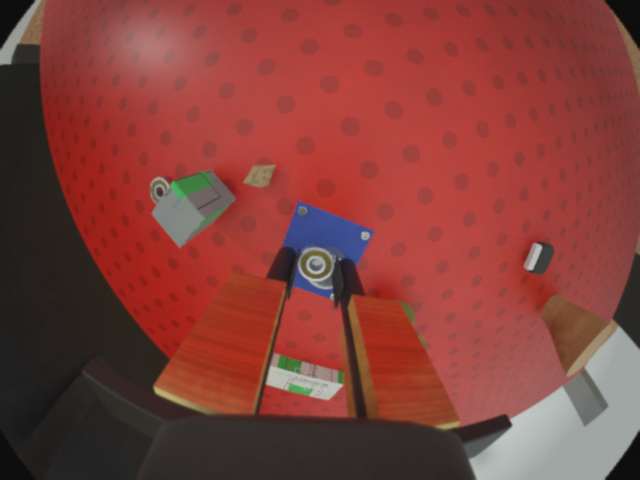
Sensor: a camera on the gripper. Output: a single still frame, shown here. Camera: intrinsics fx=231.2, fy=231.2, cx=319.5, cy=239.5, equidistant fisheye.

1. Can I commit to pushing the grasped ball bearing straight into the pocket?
No. Tilt the grasped ball bearing's tail end 7° away from the camera, pivoting on its leading end. Shift the grasped ball bearing 0.008 m right and 0.011 m away from the camera. Then push it straight in.
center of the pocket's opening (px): (325, 272)
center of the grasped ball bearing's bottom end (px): (316, 259)
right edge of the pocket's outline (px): (342, 274)
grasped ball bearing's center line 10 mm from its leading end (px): (315, 264)
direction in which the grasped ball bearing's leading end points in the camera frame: [0.04, -0.28, 0.96]
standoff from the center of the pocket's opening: 0.002 m
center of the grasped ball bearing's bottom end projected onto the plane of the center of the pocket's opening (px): (316, 258)
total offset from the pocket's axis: 0.014 m
